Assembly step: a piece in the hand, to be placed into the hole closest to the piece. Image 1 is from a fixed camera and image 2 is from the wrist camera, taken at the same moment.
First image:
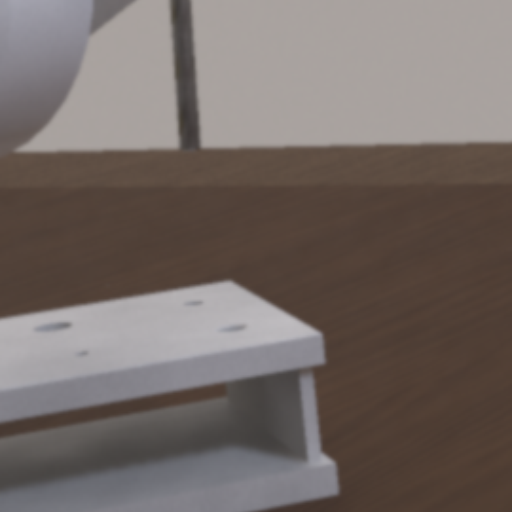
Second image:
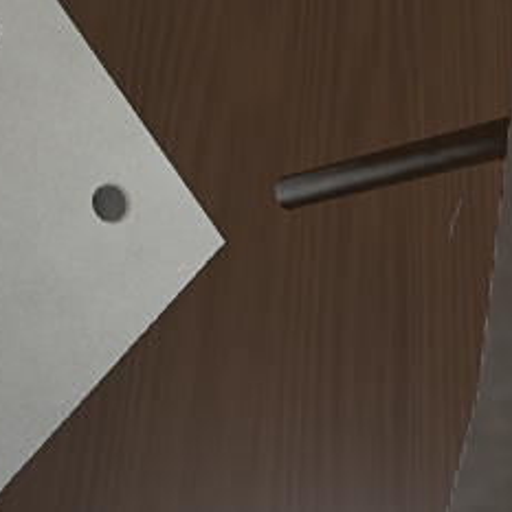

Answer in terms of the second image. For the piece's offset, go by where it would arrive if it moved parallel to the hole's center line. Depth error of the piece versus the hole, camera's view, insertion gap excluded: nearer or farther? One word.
nearer

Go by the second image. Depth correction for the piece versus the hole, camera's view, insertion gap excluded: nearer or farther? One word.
farther

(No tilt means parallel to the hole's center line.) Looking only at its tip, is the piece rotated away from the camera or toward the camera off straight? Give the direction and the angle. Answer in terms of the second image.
Toward the camera, 2°

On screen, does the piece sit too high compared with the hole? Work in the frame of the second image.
No
